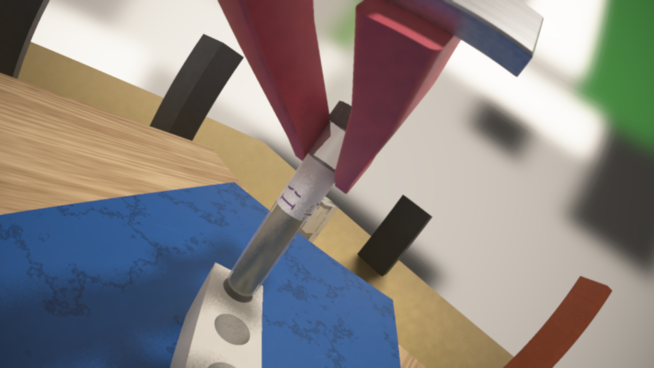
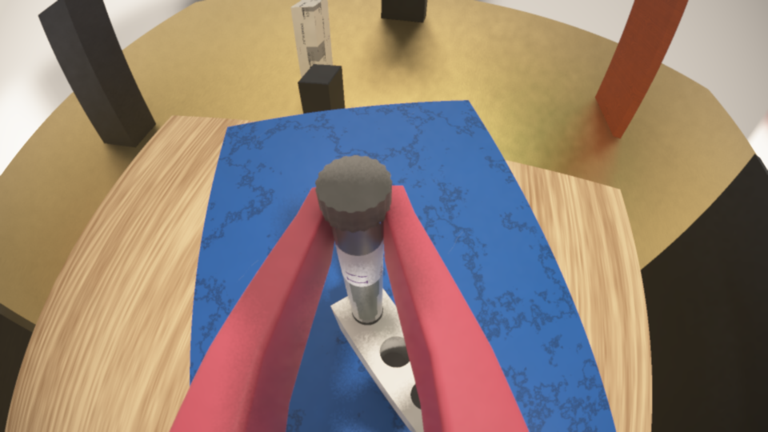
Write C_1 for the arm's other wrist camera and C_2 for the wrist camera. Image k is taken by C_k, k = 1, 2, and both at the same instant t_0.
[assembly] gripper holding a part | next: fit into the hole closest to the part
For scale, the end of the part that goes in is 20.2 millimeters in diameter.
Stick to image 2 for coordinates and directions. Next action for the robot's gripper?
It's lined up and straight, so slide it straight in.
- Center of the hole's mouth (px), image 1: [238, 289]
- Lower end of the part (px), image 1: [241, 285]
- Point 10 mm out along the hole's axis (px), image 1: [245, 279]
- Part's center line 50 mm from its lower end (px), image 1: [281, 225]
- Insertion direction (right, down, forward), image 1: [-0.57, 0.81, 0.14]
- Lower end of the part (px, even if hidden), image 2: [367, 308]
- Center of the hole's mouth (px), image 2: [367, 310]
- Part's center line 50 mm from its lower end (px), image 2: [363, 276]
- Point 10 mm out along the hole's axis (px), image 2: [366, 305]
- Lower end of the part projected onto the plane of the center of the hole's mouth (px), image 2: [367, 310]
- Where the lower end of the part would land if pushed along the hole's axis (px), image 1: [237, 290]
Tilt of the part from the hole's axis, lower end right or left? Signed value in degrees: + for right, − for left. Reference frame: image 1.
0
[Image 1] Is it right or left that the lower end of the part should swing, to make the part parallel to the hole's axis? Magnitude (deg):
0°
